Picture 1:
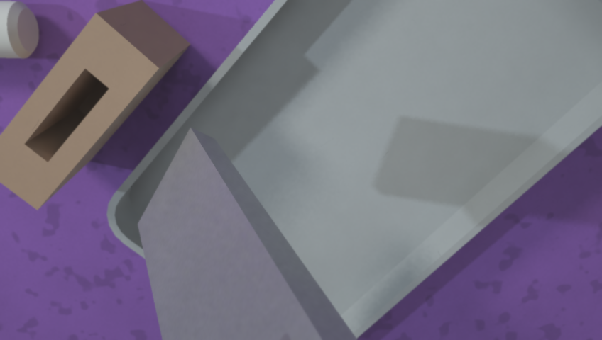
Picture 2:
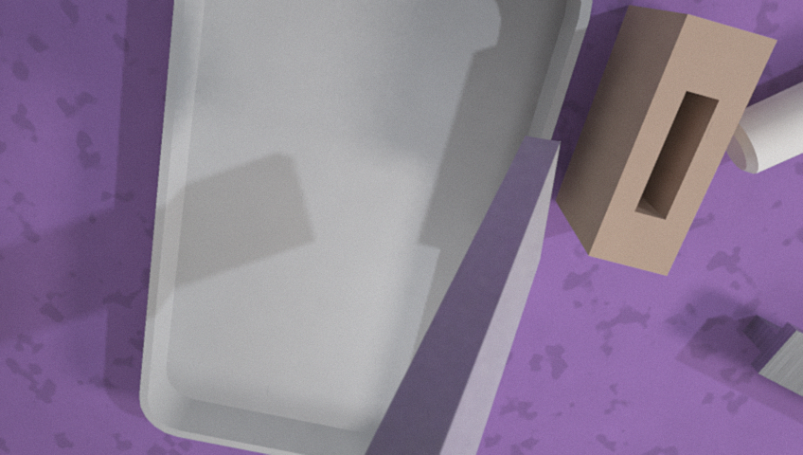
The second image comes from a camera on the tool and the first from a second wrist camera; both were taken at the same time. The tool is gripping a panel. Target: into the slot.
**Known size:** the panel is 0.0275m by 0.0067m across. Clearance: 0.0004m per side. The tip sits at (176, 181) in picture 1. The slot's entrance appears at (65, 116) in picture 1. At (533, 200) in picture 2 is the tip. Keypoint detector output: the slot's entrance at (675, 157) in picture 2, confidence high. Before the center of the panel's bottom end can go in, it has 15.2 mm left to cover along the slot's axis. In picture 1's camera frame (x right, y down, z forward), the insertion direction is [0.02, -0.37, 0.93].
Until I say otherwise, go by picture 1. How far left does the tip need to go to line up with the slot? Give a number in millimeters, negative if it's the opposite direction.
32
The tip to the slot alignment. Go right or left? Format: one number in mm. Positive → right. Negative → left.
-32
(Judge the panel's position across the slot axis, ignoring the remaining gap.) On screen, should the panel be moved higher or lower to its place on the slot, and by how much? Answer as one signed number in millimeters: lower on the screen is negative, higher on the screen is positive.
+12 mm
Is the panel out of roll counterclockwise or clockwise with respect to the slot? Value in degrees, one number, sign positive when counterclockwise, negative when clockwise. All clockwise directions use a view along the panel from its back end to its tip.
11
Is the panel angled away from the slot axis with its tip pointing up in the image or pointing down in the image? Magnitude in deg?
0°
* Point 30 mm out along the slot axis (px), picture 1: (6, 156)
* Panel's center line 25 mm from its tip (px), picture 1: (194, 226)
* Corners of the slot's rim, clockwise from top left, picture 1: (85, 68), (109, 88), (47, 162), (24, 144)
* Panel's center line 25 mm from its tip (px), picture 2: (506, 268)
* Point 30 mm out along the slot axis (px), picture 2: (739, 203)
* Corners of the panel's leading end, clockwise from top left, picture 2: (525, 135), (560, 141), (540, 259), (509, 252)
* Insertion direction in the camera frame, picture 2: [0.02, -0.37, 0.93]
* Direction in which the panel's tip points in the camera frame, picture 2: [0.35, -0.50, 0.79]
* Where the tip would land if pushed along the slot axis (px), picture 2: (521, 178)
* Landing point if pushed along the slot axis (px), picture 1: (189, 159)
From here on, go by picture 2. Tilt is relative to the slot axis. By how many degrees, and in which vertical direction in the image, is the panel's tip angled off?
10° up
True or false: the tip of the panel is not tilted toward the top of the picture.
False
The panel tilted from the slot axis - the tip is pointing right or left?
Right
